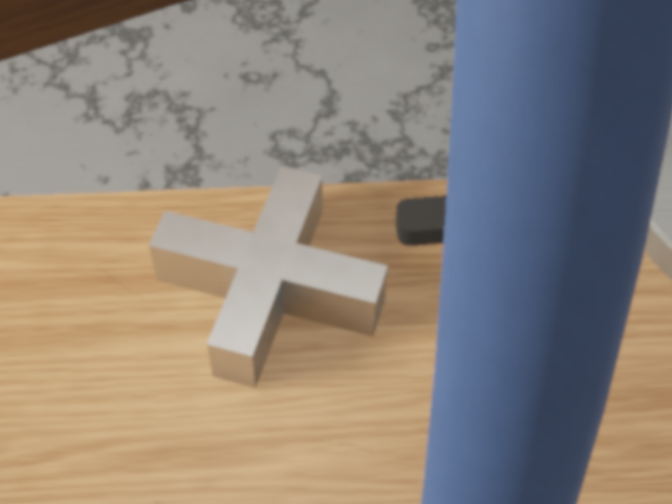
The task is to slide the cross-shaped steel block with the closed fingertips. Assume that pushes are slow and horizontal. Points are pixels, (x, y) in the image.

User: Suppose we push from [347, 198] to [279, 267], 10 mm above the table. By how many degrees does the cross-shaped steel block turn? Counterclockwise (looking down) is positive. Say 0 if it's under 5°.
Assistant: 10
